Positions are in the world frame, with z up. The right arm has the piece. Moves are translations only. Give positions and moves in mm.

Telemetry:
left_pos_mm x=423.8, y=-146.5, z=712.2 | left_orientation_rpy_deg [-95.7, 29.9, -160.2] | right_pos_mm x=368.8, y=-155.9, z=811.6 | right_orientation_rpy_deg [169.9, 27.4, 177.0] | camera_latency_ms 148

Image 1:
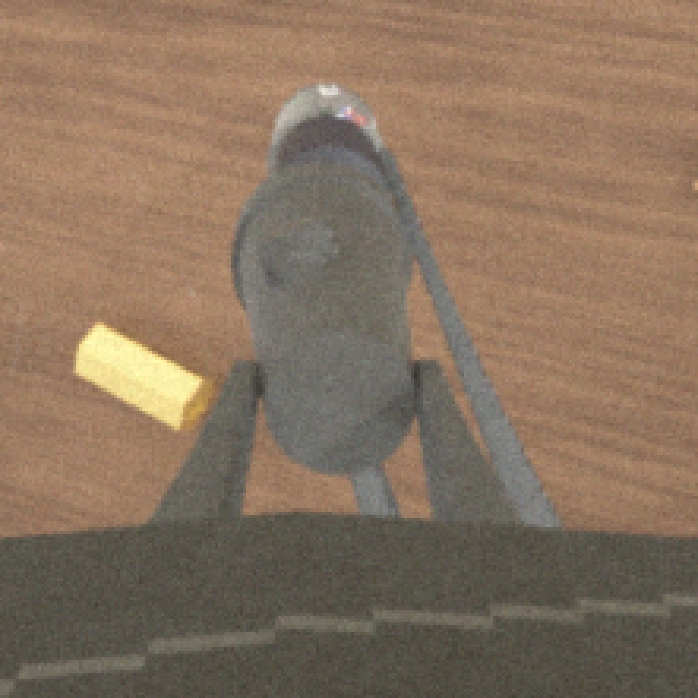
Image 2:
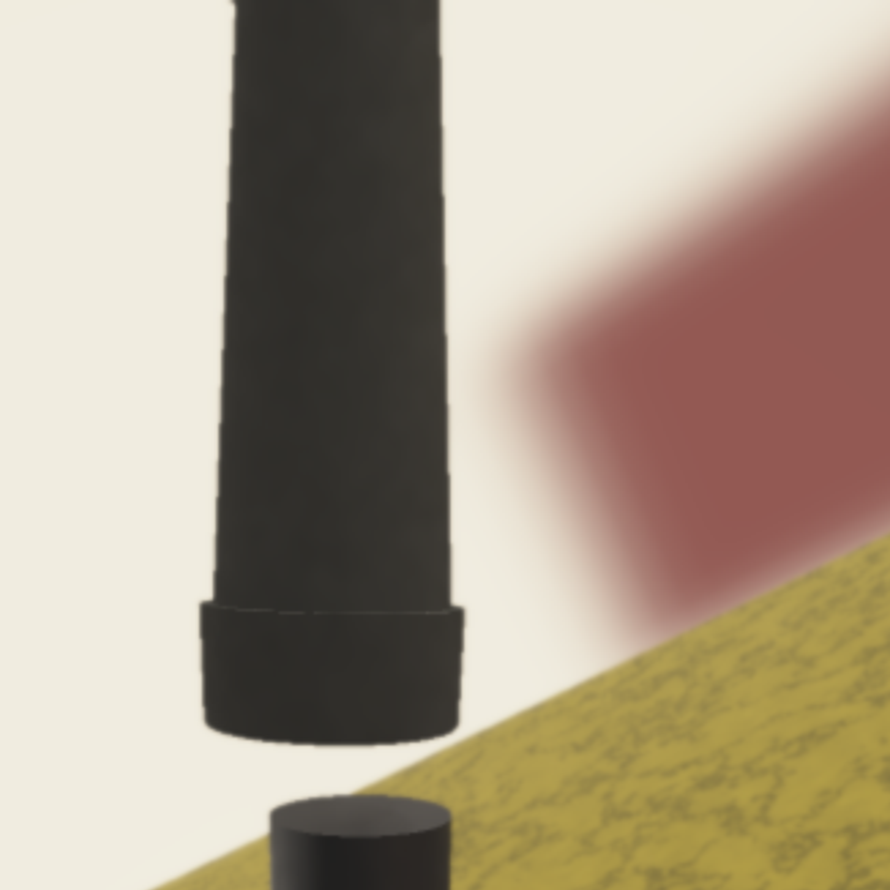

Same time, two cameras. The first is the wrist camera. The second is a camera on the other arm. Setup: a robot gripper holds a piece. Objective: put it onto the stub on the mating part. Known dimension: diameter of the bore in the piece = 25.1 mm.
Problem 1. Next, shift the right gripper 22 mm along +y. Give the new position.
x=368.8, y=-133.9, z=811.6
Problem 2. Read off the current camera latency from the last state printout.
148 ms
